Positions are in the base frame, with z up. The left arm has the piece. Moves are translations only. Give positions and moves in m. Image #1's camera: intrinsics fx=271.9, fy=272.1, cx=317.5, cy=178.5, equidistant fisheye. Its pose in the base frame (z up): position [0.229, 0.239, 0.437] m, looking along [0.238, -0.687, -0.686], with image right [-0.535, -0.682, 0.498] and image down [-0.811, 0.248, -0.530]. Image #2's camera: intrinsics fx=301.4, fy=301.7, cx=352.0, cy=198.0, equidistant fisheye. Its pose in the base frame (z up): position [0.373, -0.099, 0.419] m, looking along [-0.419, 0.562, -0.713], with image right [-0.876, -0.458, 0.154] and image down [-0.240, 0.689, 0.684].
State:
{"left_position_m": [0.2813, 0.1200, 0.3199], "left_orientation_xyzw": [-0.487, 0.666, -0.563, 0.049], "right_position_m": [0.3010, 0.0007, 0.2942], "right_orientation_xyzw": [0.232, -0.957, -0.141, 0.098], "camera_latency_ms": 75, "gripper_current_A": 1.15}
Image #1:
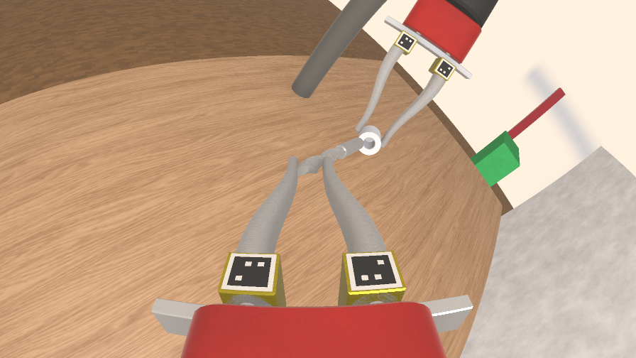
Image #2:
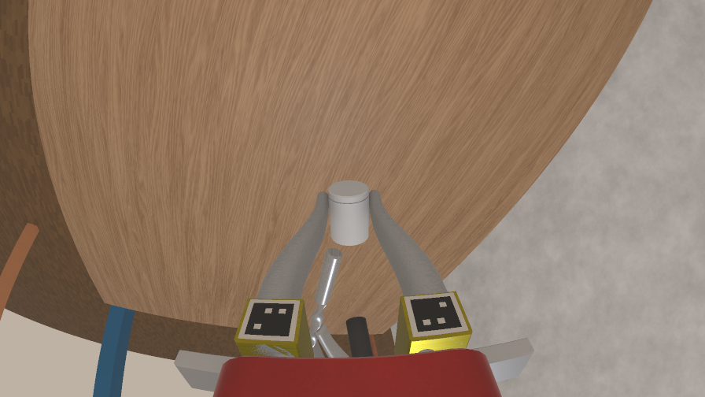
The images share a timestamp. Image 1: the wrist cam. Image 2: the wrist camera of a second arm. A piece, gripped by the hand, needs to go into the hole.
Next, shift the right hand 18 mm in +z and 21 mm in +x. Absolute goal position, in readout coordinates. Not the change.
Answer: [0.3220, 0.0007, 0.3122]
